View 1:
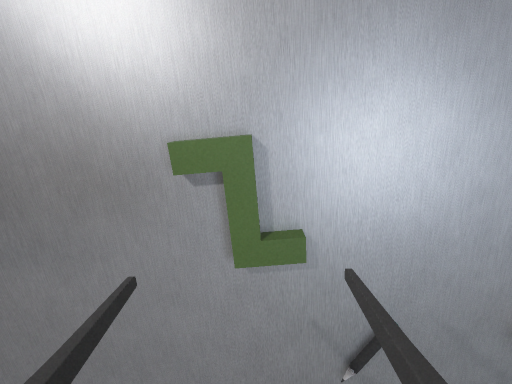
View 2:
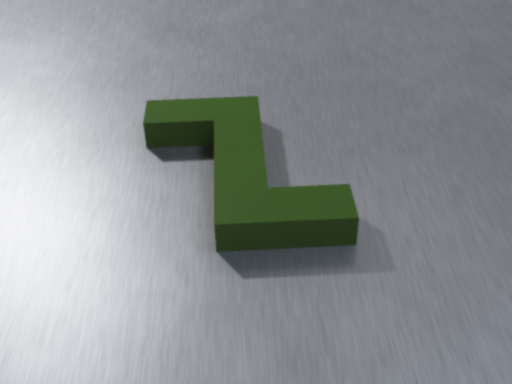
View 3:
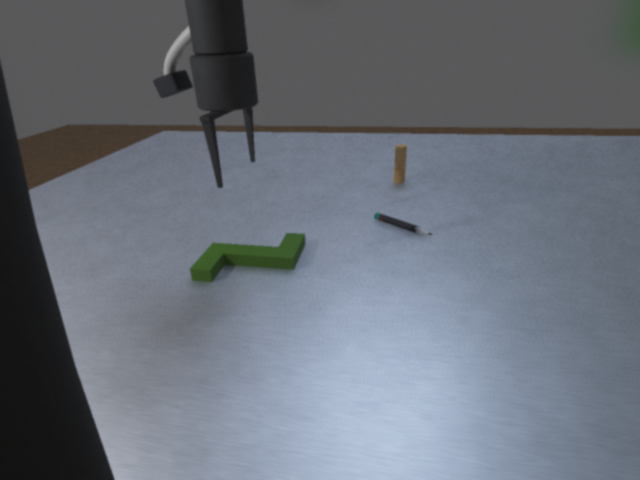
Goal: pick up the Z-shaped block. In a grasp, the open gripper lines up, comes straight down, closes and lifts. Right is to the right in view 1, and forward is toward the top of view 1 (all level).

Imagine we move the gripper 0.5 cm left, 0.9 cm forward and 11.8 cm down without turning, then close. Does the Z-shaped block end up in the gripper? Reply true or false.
true

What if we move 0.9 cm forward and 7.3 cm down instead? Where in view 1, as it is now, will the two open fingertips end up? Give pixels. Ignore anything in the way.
(179, 210) and (311, 205)

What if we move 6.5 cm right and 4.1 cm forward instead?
(268, 203) and (499, 194)

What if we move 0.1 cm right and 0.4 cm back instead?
(140, 286) and (346, 279)

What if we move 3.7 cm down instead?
(163, 243) and (323, 237)
